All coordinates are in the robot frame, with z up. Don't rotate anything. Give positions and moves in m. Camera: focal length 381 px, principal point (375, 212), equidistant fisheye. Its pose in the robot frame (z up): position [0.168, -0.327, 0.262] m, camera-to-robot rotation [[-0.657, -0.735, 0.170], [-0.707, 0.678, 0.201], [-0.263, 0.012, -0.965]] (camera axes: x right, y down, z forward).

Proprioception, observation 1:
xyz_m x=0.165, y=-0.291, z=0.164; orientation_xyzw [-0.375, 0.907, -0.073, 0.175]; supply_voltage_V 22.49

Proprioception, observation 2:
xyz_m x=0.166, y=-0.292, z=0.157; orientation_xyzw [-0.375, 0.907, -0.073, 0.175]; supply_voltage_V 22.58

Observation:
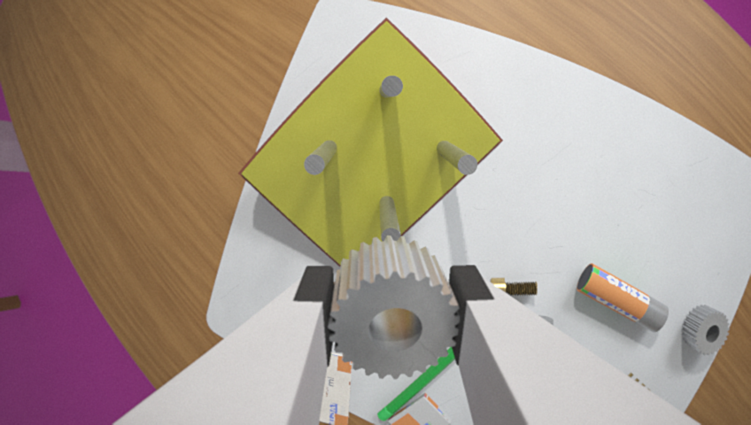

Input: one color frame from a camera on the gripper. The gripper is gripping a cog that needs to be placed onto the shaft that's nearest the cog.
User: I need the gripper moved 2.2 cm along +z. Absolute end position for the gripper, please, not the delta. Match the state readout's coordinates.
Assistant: x=0.166, y=-0.292, z=0.179
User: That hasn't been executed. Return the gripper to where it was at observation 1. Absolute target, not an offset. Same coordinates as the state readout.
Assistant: x=0.165, y=-0.291, z=0.164
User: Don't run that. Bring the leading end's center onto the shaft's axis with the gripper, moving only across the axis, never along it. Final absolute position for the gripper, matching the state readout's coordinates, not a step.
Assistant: x=0.154, y=-0.285, z=0.152
